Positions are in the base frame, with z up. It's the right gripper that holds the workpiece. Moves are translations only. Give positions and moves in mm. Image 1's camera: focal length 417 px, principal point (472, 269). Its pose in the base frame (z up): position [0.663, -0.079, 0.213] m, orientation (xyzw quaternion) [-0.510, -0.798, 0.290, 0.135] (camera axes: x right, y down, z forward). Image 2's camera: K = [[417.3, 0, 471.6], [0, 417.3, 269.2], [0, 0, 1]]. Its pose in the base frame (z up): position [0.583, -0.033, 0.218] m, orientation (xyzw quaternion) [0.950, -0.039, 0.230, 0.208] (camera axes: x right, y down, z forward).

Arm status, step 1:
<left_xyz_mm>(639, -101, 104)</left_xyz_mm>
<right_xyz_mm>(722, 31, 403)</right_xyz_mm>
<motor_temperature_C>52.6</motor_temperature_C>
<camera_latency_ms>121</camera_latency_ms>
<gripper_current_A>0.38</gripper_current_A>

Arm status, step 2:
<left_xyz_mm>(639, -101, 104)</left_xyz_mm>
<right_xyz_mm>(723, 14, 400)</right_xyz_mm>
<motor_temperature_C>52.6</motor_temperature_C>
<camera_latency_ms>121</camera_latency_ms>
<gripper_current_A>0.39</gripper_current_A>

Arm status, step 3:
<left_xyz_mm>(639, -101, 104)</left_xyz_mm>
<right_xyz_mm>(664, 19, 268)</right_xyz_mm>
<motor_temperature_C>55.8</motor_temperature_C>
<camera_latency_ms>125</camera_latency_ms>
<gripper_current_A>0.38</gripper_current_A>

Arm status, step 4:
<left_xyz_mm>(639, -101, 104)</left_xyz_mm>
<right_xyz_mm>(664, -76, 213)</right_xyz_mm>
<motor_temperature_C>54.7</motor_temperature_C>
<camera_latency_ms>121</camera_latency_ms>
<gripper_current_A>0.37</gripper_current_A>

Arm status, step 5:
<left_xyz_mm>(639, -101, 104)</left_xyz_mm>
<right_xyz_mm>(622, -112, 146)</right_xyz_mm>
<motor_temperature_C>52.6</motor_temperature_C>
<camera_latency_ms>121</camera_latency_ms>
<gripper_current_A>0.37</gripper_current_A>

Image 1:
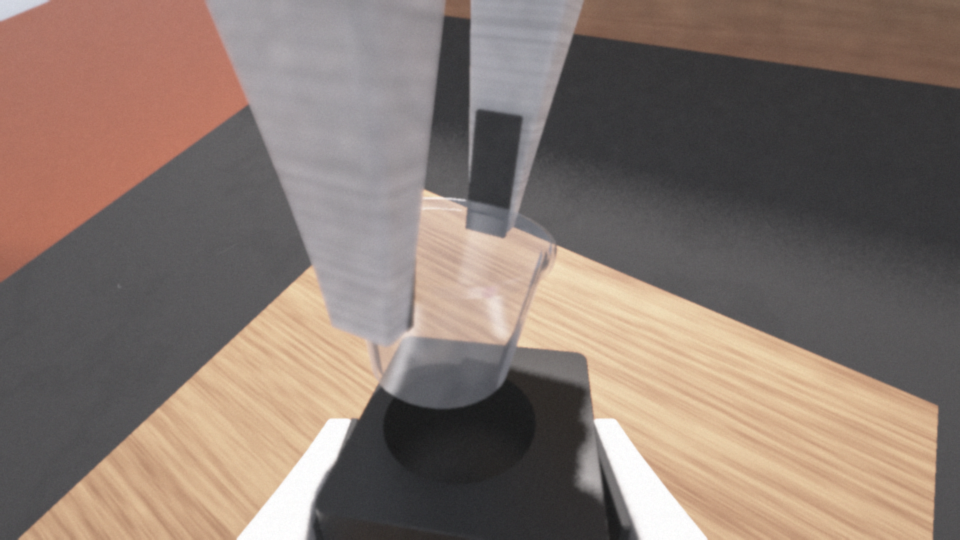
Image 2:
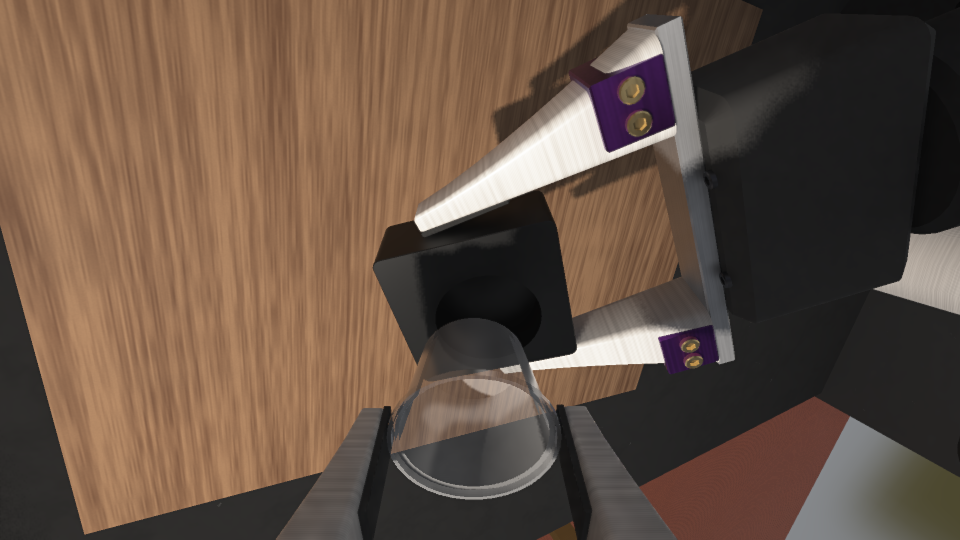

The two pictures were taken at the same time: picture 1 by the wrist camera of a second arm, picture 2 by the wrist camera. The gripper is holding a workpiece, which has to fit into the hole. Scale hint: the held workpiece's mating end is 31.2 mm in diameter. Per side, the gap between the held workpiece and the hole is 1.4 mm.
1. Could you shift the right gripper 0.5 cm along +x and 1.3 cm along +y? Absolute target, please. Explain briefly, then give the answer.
Now at (622, -112, 146)
Move by (5, 13, 0)
x: 622 + 5 = 627
y: -112 + 13 = -99
z: 146 + 0 = 146
Answer: (627, -99, 146)
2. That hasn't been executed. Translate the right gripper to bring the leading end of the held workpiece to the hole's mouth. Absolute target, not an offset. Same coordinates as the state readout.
(631, -103, 139)
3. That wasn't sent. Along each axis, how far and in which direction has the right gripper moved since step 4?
(-42, -36, -67)
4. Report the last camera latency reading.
121 ms
